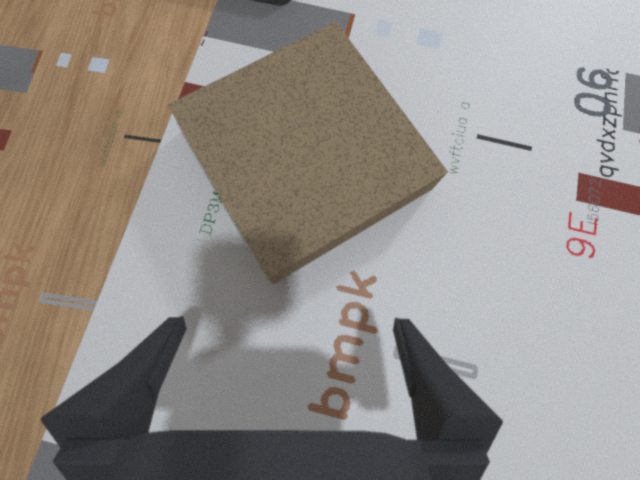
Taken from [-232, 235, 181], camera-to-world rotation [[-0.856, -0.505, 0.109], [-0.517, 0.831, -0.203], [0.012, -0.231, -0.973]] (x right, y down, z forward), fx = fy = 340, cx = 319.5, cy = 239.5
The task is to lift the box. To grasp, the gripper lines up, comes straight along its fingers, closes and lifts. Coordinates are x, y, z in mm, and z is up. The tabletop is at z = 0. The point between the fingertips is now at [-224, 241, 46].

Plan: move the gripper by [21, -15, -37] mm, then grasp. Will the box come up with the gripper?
No
